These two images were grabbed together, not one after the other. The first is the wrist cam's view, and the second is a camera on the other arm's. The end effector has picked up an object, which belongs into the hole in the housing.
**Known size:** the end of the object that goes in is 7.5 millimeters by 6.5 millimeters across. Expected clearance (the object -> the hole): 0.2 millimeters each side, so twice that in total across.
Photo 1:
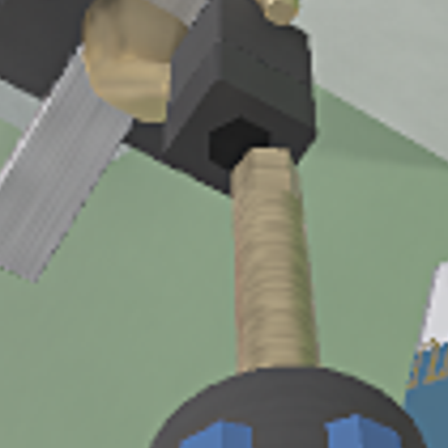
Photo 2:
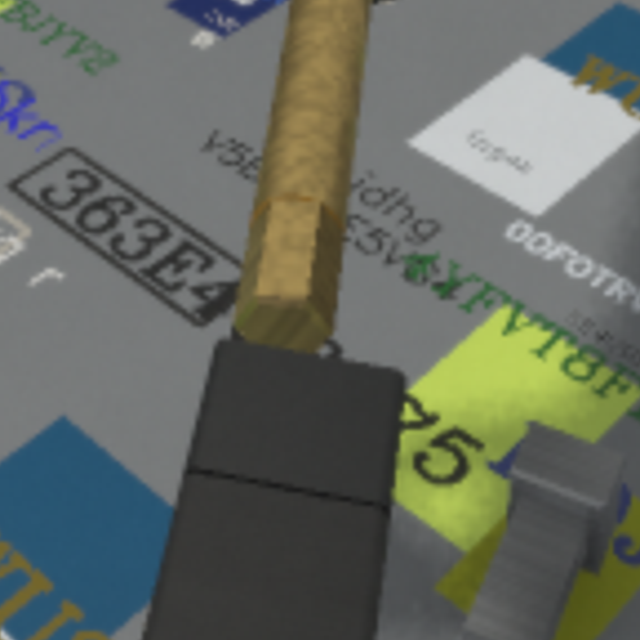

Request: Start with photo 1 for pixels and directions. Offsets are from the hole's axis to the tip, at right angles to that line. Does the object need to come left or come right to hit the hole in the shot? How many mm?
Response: Left, 3 mm
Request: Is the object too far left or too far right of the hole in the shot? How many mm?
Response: Right, 3 mm
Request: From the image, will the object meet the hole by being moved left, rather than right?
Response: Yes
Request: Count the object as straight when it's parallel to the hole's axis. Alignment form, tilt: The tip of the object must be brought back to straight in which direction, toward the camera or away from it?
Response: The tip must be brought back 2° toward the camera.
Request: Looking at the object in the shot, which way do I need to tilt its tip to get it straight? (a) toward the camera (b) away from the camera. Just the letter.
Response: a
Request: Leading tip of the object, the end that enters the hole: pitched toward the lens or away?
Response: Away
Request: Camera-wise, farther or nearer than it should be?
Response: Nearer
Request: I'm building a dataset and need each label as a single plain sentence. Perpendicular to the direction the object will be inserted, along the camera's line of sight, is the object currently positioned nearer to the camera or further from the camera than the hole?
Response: It is positioned nearer to the camera.
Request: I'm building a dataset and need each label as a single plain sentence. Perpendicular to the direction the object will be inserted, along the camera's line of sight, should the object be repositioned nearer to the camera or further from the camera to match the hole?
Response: It should be repositioned further from the camera.
